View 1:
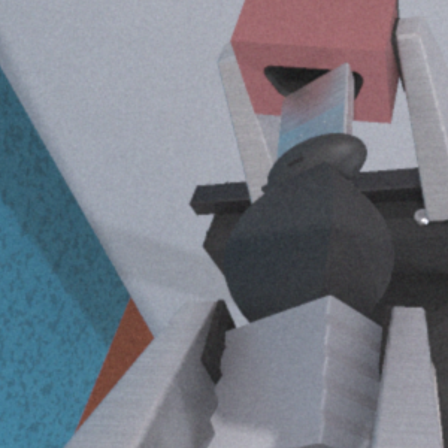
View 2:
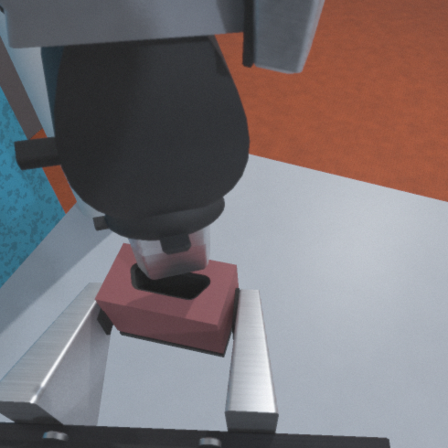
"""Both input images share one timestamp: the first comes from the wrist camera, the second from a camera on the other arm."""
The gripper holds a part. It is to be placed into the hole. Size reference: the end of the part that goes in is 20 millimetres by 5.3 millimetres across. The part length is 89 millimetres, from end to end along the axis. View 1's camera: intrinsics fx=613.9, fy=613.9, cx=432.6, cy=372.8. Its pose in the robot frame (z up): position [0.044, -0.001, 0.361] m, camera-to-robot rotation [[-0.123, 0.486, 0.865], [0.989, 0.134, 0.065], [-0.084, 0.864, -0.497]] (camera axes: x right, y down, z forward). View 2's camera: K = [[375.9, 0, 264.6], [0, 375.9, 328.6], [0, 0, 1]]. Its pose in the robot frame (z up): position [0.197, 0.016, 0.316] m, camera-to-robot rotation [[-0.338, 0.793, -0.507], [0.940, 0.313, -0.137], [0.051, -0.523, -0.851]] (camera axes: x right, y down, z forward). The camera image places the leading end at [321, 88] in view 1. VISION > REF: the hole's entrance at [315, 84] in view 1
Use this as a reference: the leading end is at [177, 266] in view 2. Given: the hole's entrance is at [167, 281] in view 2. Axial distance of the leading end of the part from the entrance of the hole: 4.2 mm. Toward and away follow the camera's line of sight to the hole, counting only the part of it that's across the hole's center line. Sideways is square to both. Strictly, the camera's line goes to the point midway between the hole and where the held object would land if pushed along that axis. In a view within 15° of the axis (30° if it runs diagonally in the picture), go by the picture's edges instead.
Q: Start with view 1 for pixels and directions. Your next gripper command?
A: Swing the part's rear end 7° left, pivoting on its leading end. Twist it 31° clockwise, as seen from its rear end. Move the part 1.6 mm left and 3.5 mm to the far side. Then push it straight in.

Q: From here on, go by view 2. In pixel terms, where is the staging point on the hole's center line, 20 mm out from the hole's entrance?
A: [149, 233]

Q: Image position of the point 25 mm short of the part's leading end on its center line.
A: [165, 205]

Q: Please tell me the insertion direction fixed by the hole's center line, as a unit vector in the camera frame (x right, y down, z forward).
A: [-0.01, 0.46, 0.89]

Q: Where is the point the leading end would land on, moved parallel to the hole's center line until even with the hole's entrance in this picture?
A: [180, 275]

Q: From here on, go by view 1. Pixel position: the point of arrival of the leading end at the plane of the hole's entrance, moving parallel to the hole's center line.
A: [324, 75]

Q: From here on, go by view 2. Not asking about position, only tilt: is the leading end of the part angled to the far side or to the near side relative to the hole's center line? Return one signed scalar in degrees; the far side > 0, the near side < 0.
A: 6

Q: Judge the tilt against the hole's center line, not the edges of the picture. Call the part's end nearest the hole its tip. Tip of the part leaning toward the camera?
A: No

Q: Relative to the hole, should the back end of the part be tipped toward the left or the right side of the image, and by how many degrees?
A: Toward the left side, 4 degrees

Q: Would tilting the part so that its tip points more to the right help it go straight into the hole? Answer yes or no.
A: yes
